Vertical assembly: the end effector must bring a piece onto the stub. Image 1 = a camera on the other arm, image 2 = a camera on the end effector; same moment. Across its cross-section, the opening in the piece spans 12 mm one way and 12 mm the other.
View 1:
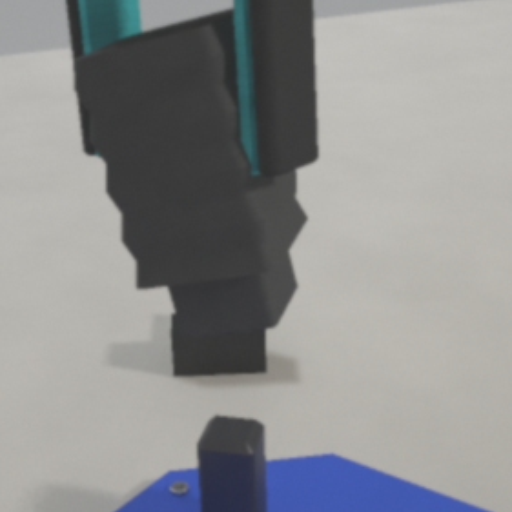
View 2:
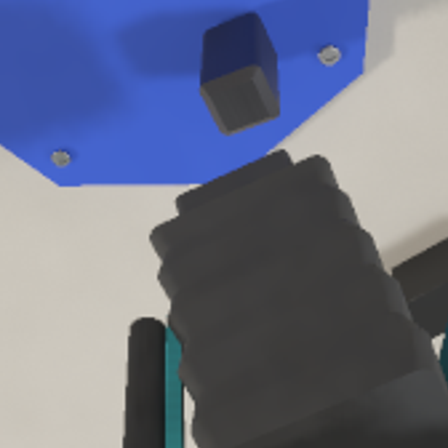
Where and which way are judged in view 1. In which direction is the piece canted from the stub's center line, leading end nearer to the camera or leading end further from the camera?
nearer
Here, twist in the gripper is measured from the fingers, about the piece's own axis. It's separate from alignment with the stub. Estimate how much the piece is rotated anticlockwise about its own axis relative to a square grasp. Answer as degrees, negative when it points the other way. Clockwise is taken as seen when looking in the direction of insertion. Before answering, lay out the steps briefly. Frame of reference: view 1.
Across its leading end, its midline runs from (196, 317) to (289, 306)
Square in the fingers, that would run from (205, 309) to (280, 314)
So it's rolled about 22° anticlockwise
=> 22
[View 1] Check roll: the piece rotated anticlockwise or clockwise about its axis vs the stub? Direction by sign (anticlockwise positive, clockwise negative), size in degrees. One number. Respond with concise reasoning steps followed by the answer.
Across its leading end, its midline runs from (196, 317) to (289, 306)
Matched to the stub, that would run from (195, 318) to (289, 305)
So it's rolled about 2° clockwise
=> -2
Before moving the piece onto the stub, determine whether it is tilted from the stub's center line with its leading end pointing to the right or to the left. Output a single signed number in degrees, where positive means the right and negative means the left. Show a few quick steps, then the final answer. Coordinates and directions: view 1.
Leading end at (241, 311)
50 mm back along its center line: (167, 46)
If it were straight, that would be at (231, 37)
The difference has a component of 64.1 px to the left
At about 6.0 px/mm, that's 64.1 / 6.0 = 10.7 mm
Its back end leans asin(10.7 / 50) = 12° that way, so its leading end points to the right
=> 12
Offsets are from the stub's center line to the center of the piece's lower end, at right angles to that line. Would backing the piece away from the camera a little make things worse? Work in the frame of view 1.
Yes
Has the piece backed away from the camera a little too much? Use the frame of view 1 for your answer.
Yes
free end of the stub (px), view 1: (230, 427)
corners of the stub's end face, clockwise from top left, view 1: (215, 414), (255, 419), (246, 441), (204, 436)
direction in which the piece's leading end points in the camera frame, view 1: [0.27, 0.91, 0.30]
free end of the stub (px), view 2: (240, 106)
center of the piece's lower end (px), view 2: (250, 217)
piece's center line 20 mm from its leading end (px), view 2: (280, 296)
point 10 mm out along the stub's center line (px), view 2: (239, 140)
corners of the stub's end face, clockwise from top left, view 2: (208, 96), (252, 79), (271, 117), (227, 133)
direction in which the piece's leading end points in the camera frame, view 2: [-0.16, -0.56, 0.81]
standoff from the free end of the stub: 21.0 mm
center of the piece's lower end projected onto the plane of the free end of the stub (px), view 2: (249, 141)
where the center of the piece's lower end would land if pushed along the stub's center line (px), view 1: (245, 409)
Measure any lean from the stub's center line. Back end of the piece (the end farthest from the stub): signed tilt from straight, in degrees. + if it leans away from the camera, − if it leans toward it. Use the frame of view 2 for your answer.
-5°
